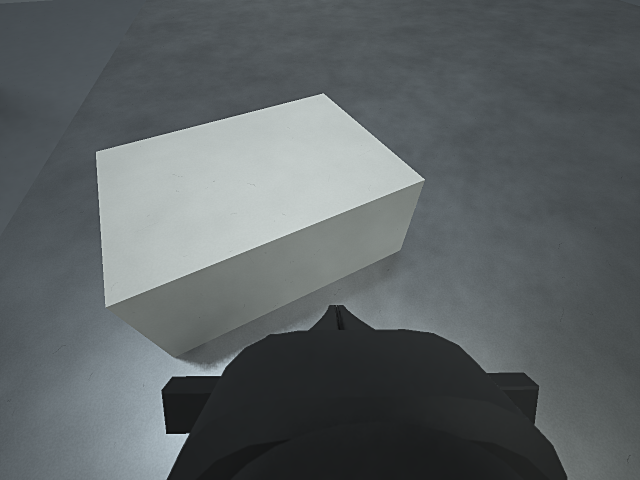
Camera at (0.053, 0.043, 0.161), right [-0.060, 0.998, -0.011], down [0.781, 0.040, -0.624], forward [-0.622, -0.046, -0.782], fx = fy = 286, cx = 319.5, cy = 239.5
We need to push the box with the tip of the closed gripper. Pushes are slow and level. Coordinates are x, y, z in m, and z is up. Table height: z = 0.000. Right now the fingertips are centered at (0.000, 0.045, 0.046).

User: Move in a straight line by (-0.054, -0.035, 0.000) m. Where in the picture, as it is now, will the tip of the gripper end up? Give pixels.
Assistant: (276, 215)

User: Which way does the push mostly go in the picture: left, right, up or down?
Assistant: up

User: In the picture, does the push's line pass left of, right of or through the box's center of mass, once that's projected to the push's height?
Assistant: Through it

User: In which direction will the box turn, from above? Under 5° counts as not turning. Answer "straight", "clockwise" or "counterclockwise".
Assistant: straight

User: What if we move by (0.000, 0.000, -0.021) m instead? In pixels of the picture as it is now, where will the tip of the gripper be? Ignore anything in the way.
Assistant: (334, 328)

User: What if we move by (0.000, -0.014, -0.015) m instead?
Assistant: (306, 322)
